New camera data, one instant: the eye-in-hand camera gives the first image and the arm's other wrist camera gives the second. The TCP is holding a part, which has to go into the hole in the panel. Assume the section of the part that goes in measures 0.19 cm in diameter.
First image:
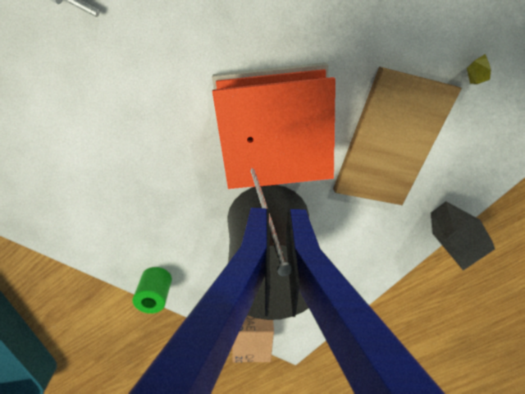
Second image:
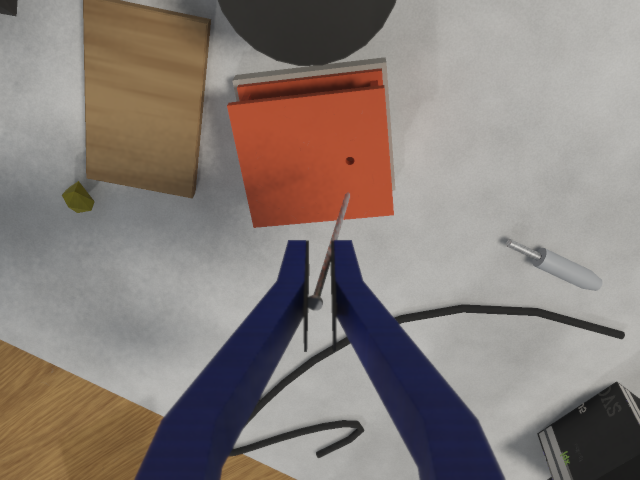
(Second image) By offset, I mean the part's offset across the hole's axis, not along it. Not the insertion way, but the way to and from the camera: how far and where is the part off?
2 mm too close to the camera

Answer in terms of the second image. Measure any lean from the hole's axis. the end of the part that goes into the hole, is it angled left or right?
right

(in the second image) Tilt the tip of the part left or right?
Left

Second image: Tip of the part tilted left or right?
Right
